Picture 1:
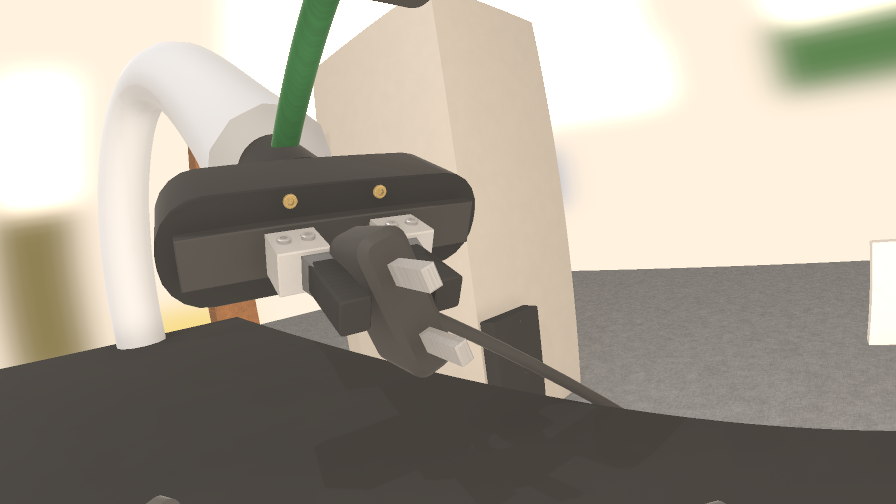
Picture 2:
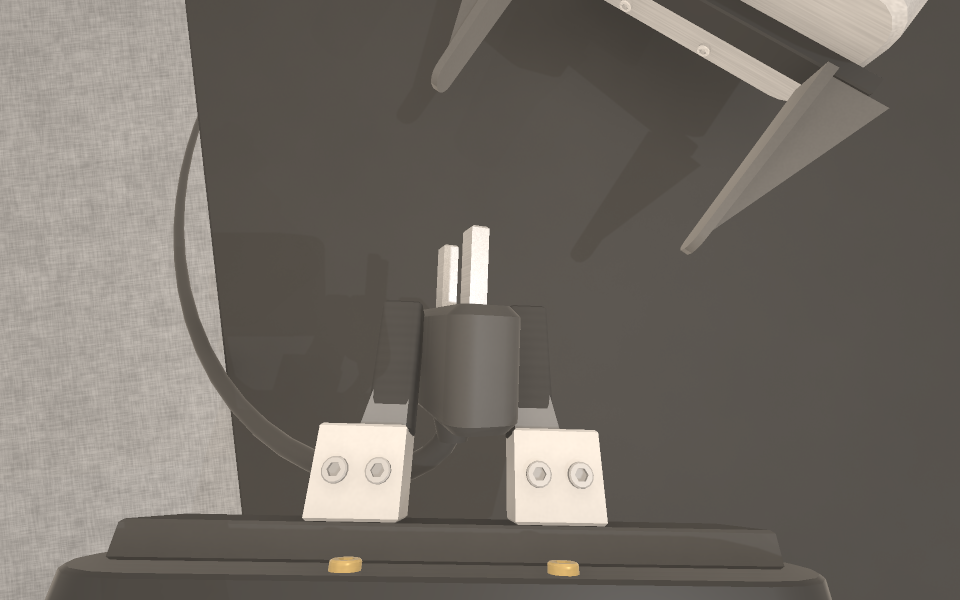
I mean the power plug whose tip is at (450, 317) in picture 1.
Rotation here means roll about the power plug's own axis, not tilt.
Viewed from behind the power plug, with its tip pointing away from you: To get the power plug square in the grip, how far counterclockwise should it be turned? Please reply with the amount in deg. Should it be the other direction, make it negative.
19
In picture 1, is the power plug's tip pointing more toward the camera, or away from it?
toward
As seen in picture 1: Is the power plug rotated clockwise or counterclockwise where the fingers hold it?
counterclockwise
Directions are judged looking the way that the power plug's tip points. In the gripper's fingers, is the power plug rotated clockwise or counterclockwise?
clockwise
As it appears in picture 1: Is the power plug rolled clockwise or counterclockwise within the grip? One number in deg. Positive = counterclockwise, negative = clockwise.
19
